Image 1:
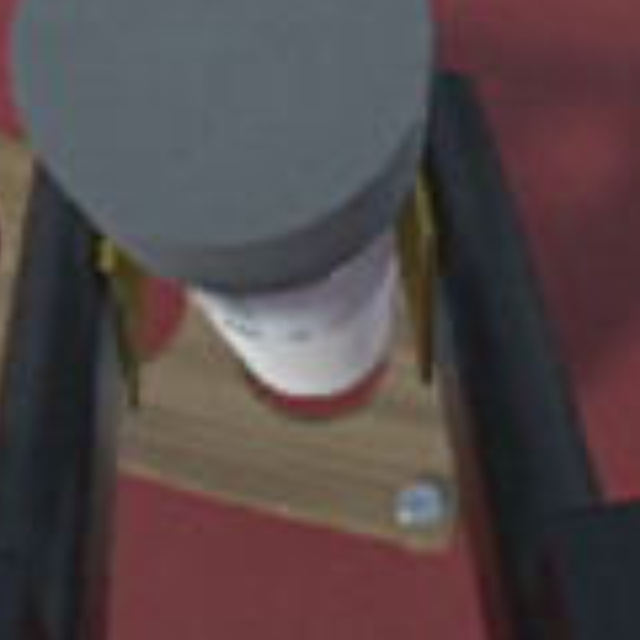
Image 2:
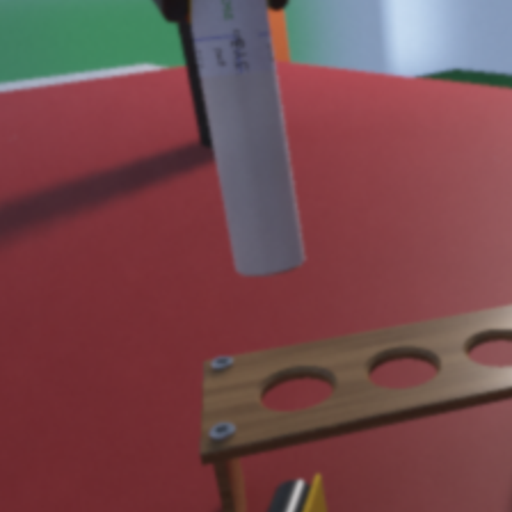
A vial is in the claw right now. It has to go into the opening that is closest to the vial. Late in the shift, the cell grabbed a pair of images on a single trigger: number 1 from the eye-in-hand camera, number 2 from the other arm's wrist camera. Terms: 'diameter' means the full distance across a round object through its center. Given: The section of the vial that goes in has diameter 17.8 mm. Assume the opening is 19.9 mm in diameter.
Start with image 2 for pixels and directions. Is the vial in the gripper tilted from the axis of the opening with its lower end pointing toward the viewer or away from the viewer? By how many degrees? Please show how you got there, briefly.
If it were straight, the vial would be seen about 68° from end-on
It's seen about 75° from end-on
Its top leans 75 - 68 = 7° away from the viewer, so its lower end points toward the viewer
=> toward, 7 deg
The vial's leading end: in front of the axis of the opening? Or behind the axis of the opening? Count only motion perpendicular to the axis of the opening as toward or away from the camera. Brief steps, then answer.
Image 2: lower end at (271, 267), opening at (296, 387)
Image 1: lower end at (313, 323), opening at (317, 349)
Let g be the gap along the axis, d the offset away from image 2's camera, and s the offset to the right in image 2
s ≈ -1.8 mm
In image 2 it looks 31.7 mm out along the axis: 0.85 g + 0.53 d = 31.7
In image 1 it looks 3.1 mm out along the axis: 0.25 g - 0.91 d + 0.35 s = 3.1
Solving: g = 34.0 mm, d = 5.2 mm
=> behind
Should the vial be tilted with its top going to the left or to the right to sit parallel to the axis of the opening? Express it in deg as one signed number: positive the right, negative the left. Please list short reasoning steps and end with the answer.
Lower end at (271, 267)
50 mm back along its center line: (238, 71)
If it were straight, that would be at (241, 72)
The difference has a component of 2.6 px to the left
At about 4.33 px/mm, that's 2.6 / 4.33 = 0.6 mm
Its top leans asin(0.6 / 50) = 1° that way, so its lower end points to the right
=> 1
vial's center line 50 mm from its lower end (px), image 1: (285, 240)
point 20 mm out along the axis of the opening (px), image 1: (314, 312)
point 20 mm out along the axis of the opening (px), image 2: (286, 322)
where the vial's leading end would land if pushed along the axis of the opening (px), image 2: (288, 378)
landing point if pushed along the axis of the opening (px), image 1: (319, 385)
